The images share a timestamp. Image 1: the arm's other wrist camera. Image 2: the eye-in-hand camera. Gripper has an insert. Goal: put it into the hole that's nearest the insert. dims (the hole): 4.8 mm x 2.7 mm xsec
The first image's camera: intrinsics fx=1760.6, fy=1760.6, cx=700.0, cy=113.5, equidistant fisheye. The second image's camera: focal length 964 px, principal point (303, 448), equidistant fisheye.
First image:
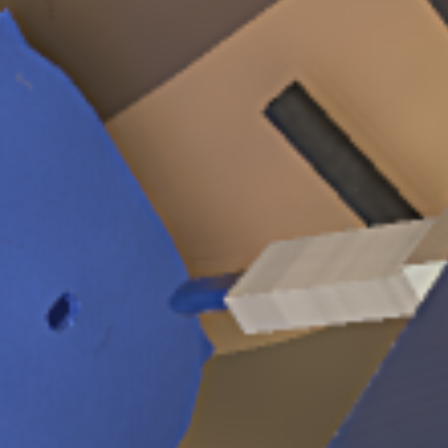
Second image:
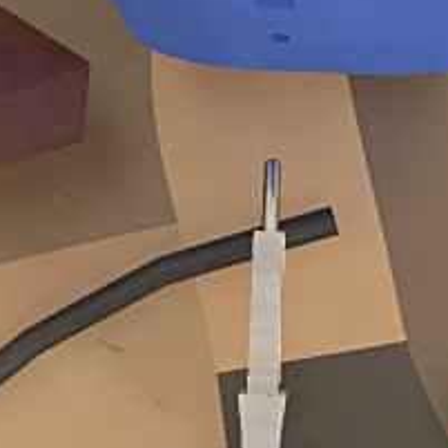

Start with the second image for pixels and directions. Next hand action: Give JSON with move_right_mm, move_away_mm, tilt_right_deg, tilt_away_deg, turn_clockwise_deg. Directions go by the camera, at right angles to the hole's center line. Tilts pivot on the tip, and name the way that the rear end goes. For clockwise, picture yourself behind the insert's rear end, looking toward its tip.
{"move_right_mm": 0.0, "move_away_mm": 0.1, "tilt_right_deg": 0, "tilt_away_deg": 0, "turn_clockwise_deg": 0}
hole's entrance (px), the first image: (63, 312)
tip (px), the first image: (181, 297)
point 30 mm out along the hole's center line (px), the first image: (263, 286)
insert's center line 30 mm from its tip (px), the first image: (414, 266)
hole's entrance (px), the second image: (279, 38)
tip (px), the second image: (273, 160)
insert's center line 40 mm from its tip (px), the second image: (261, 437)
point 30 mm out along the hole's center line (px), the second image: (269, 238)
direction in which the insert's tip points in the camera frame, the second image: [0.04, -0.99, -0.12]
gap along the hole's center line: 0.0186 m
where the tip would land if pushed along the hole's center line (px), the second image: (279, 38)
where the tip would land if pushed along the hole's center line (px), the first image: (62, 312)
